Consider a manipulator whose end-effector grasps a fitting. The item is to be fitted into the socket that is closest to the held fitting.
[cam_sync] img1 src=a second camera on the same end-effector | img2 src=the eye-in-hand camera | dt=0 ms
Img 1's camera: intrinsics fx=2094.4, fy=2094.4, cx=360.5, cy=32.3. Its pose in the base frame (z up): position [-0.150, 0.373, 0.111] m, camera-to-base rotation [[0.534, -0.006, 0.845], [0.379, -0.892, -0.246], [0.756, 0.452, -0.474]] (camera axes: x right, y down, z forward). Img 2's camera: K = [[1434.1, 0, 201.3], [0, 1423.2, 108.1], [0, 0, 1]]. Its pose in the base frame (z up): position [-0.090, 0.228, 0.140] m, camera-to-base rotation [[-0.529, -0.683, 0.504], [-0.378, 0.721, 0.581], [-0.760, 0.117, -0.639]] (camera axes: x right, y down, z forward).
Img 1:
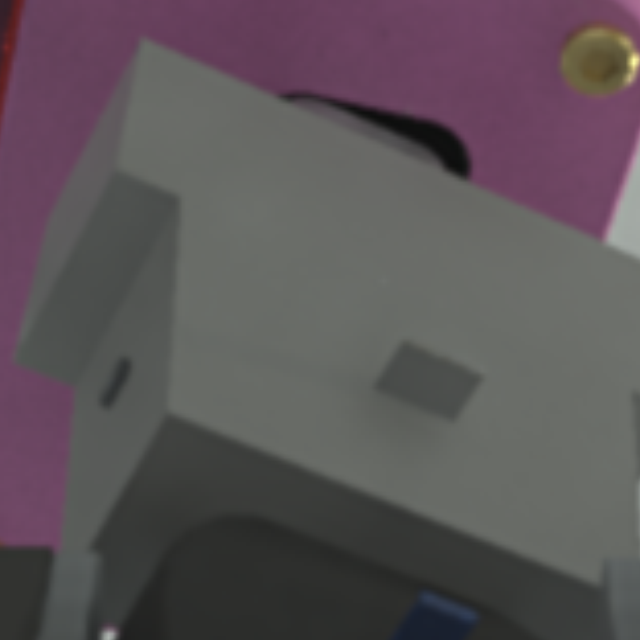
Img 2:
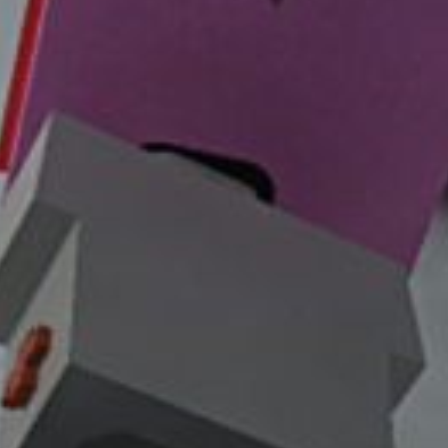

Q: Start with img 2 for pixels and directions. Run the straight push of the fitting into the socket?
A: Not yet. Twist the fitting 13° counterclockwise, as seen from its rear end. Then push it straight in.
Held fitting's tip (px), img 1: (355, 152)
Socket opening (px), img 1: (357, 155)
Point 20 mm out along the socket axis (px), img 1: (355, 307)
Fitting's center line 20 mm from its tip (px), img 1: (354, 305)
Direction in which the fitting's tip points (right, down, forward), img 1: [0.00, -0.46, 0.89]
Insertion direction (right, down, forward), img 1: [0.00, -0.46, 0.89]
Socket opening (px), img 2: (197, 185)
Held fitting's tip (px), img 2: (198, 188)
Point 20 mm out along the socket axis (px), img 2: (196, 287)
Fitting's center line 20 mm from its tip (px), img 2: (197, 291)
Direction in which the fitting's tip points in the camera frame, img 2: [0.01, -0.45, 0.89]
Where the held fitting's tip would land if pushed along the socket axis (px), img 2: (198, 188)
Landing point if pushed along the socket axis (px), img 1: (355, 151)
